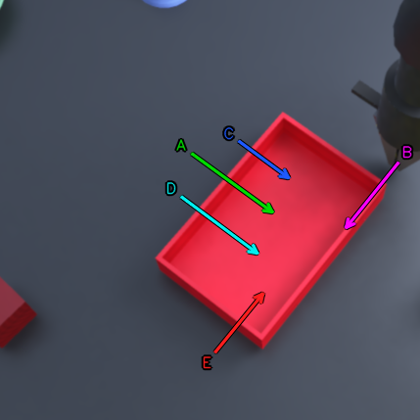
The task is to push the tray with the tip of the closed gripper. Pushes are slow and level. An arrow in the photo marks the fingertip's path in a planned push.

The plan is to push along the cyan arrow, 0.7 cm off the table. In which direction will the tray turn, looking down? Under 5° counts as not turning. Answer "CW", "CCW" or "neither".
CCW
